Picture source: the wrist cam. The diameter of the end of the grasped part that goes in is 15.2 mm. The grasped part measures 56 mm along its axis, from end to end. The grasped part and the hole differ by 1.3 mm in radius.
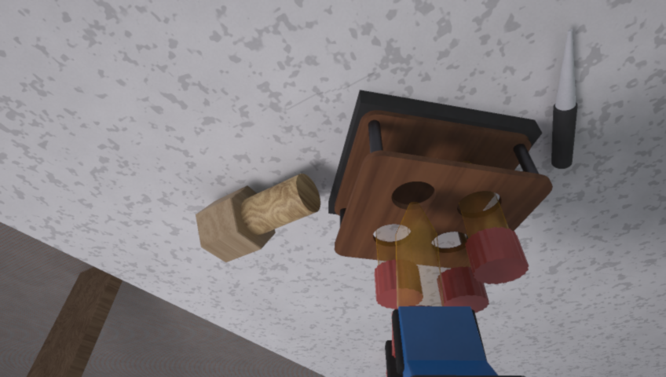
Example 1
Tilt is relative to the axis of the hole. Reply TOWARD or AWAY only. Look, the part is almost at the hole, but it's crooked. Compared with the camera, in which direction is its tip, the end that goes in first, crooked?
TOWARD
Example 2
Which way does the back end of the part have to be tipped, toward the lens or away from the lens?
Toward the lens
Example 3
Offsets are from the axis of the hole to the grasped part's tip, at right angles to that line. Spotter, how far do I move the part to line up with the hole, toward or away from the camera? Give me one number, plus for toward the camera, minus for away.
-1.5 mm
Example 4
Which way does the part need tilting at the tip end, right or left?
Left
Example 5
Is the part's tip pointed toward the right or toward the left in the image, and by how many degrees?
Toward the right, 5°
